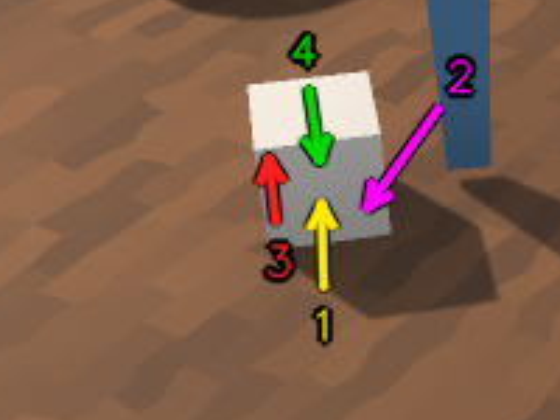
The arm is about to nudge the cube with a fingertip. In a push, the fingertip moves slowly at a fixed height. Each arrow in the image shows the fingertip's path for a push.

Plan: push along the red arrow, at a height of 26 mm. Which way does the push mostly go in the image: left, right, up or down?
up

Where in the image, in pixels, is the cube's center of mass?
(319, 159)

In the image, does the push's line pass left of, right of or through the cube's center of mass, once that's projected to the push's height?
Left of it

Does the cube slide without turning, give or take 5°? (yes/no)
no
